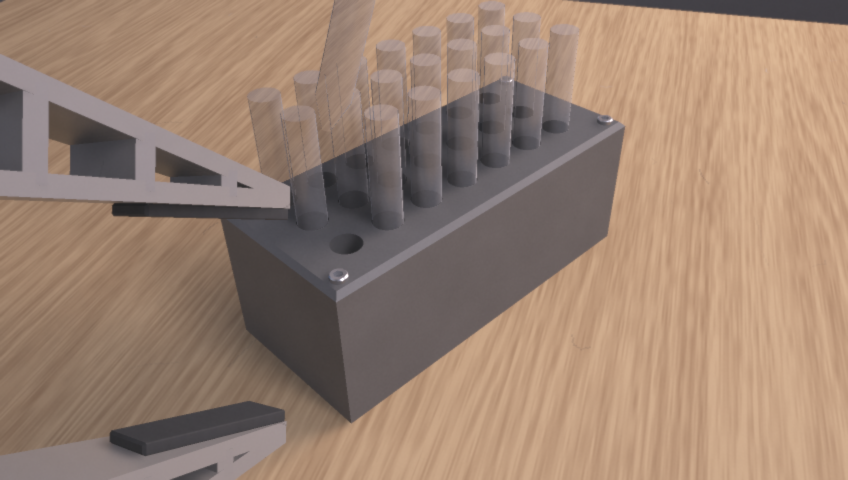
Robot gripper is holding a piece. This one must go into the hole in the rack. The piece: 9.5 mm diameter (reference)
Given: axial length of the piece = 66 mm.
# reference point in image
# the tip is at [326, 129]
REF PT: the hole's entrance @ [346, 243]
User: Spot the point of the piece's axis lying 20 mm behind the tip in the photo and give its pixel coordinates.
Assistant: [343, 53]
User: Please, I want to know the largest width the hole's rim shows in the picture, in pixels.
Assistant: 34
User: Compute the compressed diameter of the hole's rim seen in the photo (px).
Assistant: 21
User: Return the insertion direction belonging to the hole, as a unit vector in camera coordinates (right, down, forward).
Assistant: [0.02, 0.79, 0.61]
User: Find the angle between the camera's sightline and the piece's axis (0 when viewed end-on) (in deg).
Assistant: 71
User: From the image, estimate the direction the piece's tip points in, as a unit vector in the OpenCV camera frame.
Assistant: [-0.26, 0.87, 0.42]
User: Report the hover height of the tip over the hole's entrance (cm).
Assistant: 3.86
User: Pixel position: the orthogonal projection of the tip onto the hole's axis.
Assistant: [333, 125]
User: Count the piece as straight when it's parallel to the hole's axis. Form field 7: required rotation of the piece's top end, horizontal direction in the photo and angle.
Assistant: Left, 18°
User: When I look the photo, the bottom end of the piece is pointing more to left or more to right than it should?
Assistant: left
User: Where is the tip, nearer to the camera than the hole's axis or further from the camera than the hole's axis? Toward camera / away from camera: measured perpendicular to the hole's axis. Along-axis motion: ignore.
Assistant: Nearer
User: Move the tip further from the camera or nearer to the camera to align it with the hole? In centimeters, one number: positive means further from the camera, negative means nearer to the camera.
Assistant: 0.17
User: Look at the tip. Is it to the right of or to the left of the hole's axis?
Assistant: Left
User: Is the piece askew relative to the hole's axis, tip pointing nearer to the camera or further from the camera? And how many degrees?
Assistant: 9 degrees nearer
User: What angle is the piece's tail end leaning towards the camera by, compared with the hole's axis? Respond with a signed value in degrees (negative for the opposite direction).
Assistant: -9
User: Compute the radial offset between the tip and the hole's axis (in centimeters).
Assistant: 0.26
